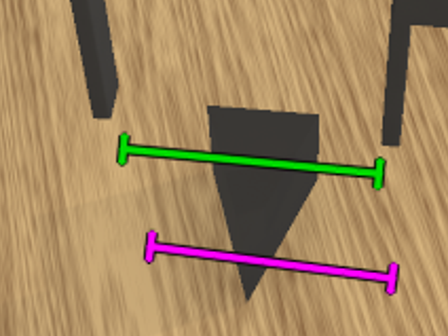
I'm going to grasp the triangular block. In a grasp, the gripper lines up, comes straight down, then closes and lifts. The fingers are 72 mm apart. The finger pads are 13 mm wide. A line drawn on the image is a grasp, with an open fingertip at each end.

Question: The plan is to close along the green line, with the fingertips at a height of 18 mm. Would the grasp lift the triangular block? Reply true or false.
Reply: true
